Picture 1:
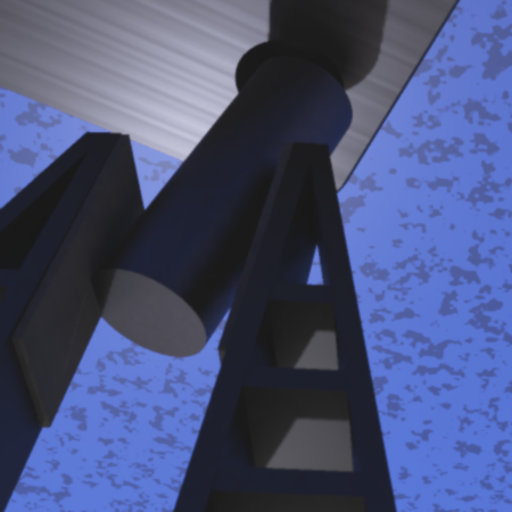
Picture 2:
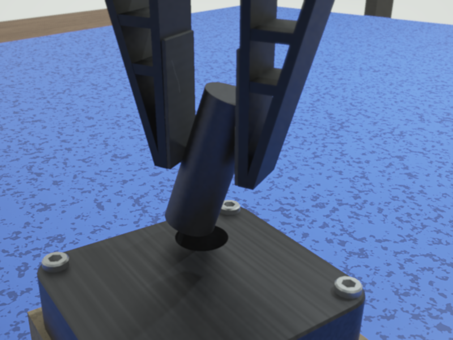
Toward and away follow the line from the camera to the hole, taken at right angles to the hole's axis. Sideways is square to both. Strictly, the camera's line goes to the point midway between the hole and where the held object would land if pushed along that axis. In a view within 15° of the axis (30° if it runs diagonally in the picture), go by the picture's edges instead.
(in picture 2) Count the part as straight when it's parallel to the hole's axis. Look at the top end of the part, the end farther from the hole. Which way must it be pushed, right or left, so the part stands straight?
Left
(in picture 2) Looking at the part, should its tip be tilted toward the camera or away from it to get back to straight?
toward
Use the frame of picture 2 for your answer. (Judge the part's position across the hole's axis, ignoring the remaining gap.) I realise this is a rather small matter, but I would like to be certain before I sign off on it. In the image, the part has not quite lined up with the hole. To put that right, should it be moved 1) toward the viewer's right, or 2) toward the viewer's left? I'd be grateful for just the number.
1
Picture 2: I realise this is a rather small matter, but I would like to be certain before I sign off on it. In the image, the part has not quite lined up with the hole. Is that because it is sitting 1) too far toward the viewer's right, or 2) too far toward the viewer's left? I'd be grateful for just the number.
2
